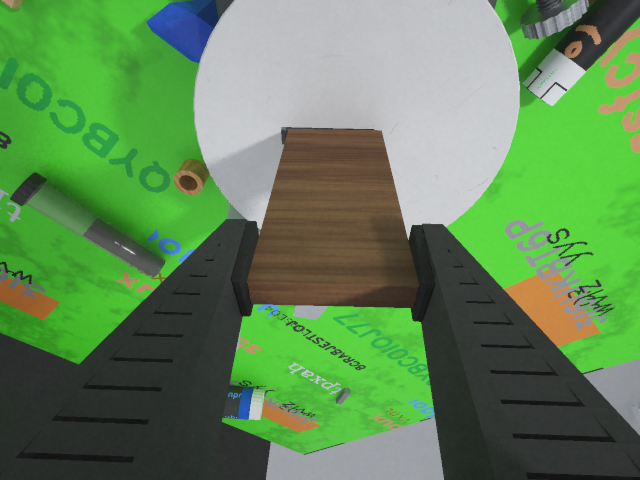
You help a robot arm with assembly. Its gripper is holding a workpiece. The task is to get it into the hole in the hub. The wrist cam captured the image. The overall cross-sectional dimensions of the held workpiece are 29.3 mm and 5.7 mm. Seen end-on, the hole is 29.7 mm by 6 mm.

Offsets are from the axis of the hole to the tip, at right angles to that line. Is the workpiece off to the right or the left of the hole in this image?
The right
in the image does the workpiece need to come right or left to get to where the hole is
left
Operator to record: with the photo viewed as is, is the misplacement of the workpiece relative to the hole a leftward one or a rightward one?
Rightward
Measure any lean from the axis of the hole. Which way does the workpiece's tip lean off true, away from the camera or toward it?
Away
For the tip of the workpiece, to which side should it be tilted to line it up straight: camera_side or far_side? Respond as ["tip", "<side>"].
["tip", "camera_side"]
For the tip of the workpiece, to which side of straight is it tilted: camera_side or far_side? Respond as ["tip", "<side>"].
["tip", "far_side"]
